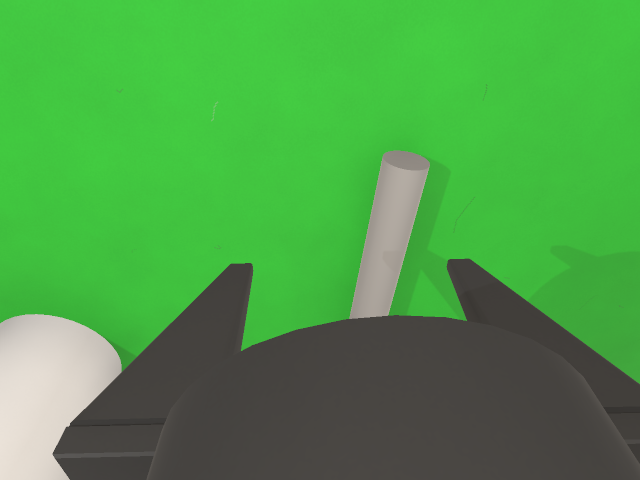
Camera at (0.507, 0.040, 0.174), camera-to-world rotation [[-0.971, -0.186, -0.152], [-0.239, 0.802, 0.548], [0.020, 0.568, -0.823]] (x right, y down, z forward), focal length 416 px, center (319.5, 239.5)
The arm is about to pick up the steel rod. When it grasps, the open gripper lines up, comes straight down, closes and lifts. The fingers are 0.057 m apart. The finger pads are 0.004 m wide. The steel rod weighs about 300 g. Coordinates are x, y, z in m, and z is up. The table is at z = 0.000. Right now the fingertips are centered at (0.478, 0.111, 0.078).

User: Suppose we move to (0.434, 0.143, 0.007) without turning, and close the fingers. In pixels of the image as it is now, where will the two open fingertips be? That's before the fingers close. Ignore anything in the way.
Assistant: (349, 242) and (465, 240)

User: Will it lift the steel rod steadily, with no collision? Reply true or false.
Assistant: true
